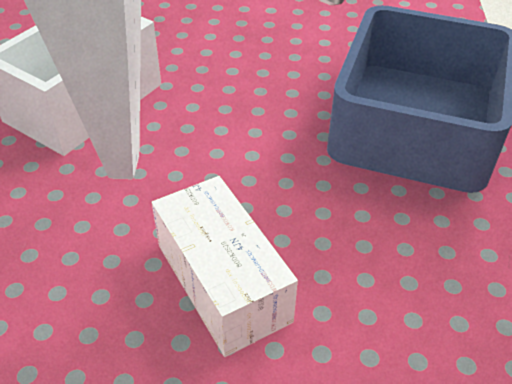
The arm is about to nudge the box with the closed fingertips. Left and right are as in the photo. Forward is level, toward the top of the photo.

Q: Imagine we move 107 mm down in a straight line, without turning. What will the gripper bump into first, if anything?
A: Nothing
